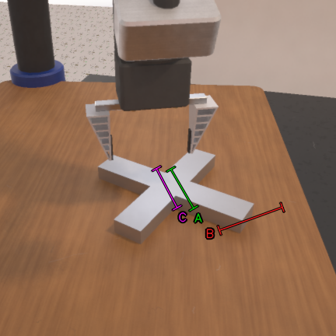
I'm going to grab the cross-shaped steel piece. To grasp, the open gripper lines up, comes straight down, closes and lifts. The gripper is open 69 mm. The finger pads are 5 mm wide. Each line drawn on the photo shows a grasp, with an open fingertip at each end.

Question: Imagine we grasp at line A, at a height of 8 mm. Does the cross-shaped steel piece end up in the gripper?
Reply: No
